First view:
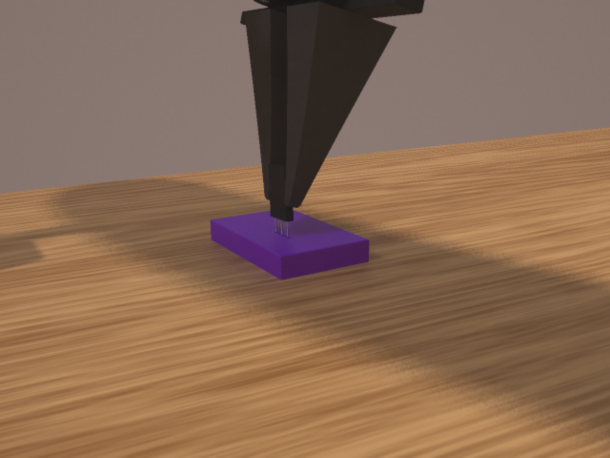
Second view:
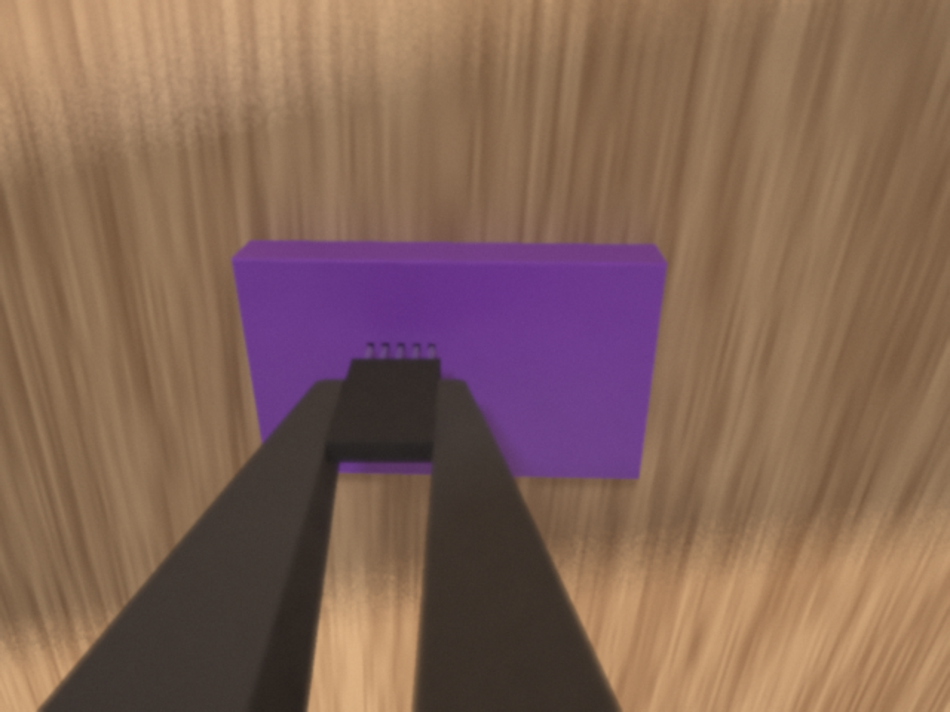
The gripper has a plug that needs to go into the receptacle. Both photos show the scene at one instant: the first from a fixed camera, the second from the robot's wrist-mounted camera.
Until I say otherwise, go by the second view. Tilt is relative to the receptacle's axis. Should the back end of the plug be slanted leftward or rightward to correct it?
It should be slanted leftward.
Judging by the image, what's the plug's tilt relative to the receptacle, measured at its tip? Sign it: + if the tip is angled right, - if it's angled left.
-2.0°
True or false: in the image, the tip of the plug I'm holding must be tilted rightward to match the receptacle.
True
